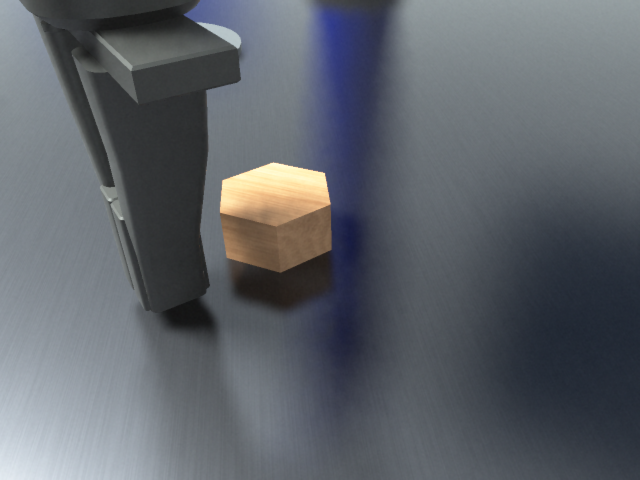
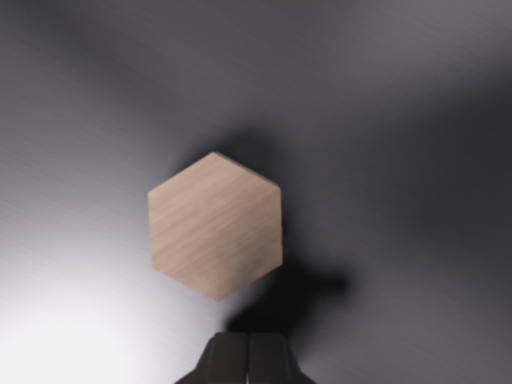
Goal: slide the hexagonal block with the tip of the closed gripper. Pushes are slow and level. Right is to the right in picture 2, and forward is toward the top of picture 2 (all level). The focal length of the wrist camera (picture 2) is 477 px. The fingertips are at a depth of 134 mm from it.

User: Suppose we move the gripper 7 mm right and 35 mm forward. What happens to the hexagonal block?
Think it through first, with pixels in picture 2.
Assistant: The push goes from (248, 364) to (272, 242).
In picture 2, it goes mostly up.
The center of mass is at (218, 223).
The push's line passes right of the center of mass.
Pushing up, right of the center of mass, turns it counterclockwise.
Answer: It slides, and turns counterclockwise by about 20° (seen from above).

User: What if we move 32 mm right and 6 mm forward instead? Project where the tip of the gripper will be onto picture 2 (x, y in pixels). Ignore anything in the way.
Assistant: (364, 343)
